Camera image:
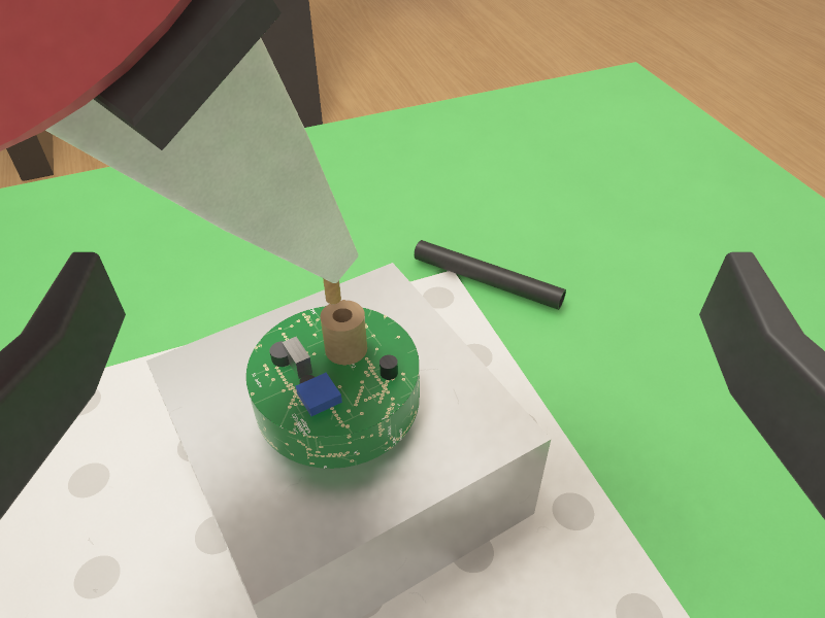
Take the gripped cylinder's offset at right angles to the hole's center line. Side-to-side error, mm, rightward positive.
-2.0 mm
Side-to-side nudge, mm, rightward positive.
2.0 mm
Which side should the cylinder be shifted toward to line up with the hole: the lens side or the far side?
the lens side
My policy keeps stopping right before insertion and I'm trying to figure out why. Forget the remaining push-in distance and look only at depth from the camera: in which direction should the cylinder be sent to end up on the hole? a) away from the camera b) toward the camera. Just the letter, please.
b
